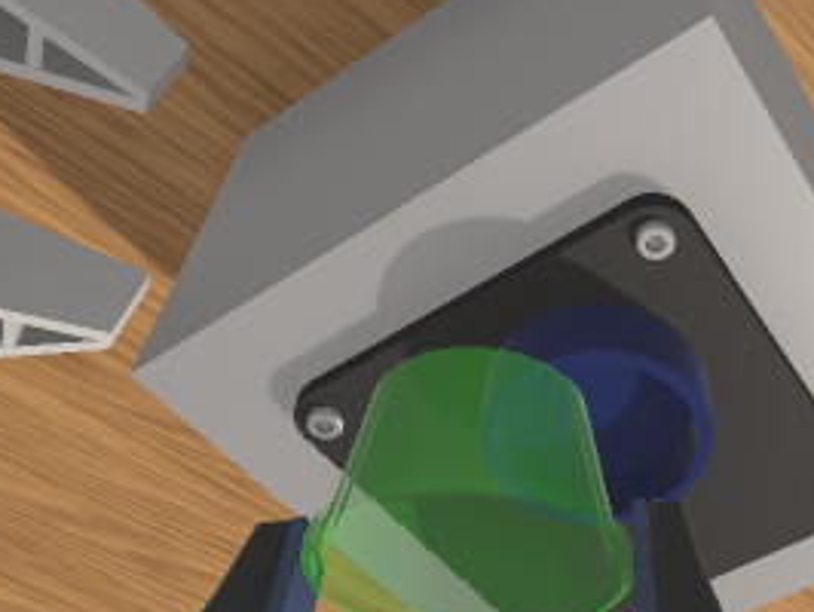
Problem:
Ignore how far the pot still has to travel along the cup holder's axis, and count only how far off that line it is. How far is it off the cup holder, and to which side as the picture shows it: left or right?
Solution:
16 mm to the left
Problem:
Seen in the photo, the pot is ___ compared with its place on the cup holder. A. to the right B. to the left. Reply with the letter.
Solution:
B
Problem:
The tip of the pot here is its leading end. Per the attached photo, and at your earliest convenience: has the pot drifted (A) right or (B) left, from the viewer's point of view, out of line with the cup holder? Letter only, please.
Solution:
B
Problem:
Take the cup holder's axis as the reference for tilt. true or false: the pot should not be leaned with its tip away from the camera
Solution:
false
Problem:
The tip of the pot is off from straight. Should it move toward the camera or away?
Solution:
away
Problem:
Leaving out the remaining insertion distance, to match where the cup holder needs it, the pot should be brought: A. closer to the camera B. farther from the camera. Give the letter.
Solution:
B
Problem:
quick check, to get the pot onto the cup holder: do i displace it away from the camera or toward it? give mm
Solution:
away from the camera, 20 mm
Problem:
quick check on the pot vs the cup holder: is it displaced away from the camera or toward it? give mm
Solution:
toward the camera, 20 mm
